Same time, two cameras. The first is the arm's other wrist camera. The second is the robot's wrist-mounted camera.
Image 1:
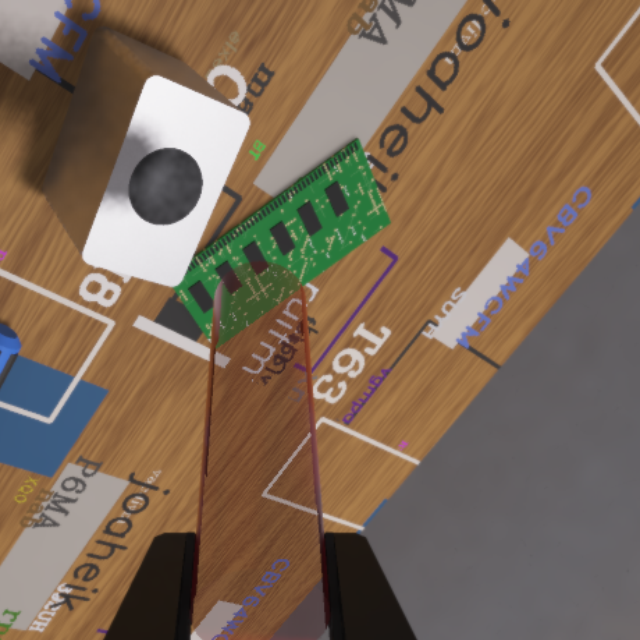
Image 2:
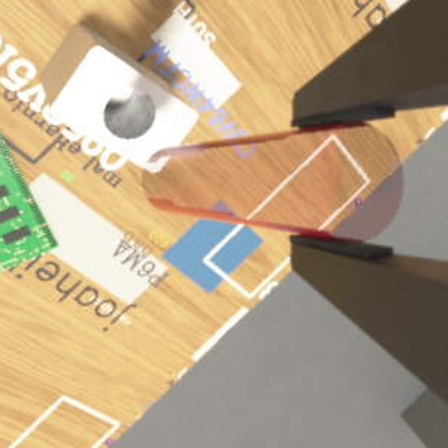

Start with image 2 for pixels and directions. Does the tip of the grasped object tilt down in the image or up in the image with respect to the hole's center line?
down
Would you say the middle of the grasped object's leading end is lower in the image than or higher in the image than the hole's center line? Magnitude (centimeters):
higher, 0.06 cm
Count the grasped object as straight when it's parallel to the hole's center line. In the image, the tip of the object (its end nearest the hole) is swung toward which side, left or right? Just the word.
left
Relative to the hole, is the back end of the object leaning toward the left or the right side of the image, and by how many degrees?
Toward the right side, 6 degrees
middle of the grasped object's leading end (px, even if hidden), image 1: (260, 301)
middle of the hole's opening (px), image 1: (166, 187)
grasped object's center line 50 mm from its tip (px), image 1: (260, 416)
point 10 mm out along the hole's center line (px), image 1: (177, 200)
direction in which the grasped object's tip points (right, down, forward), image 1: [0.00, -0.68, 0.73]
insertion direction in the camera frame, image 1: [-0.41, -0.63, 0.65]
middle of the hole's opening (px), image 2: (129, 115)
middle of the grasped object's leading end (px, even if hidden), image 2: (173, 179)
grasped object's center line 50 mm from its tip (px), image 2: (233, 180)
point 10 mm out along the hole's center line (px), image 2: (134, 122)
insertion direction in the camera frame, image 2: [-0.40, -0.42, 0.82]
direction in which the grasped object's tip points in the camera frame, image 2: [-0.47, 0.00, 0.88]
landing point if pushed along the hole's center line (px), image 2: (127, 114)
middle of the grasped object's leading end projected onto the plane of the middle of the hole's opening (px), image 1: (165, 191)
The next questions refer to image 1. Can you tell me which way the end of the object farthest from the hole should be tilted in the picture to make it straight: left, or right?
Right
